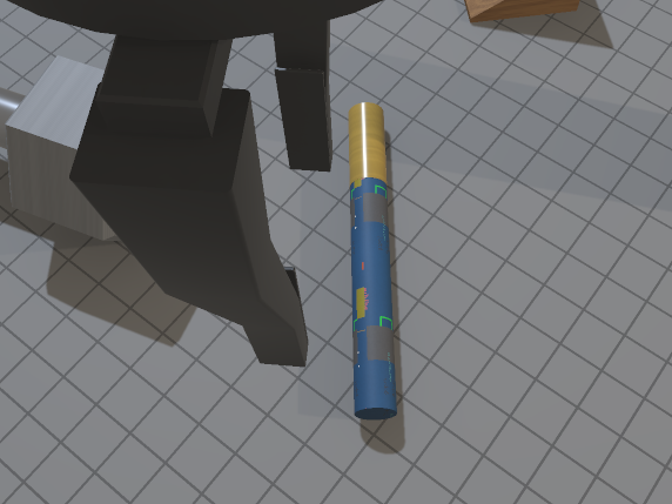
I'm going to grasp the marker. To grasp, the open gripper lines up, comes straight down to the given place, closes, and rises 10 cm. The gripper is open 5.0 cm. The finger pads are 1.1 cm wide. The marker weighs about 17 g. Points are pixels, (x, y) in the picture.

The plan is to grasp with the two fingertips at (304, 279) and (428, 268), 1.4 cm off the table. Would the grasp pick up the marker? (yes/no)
no
